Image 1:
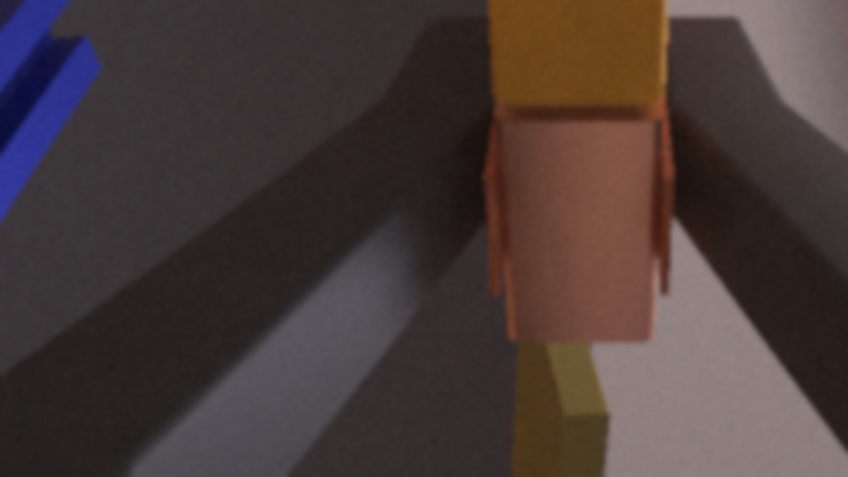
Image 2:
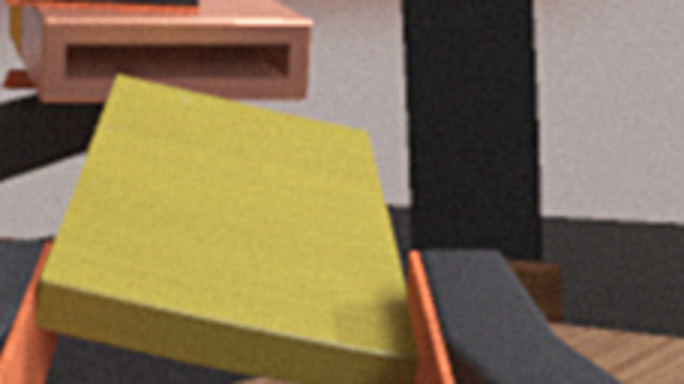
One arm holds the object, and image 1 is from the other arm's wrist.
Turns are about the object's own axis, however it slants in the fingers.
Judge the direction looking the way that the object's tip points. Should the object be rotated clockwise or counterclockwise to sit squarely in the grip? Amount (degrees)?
12 deg counterclockwise
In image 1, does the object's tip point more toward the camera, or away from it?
Toward
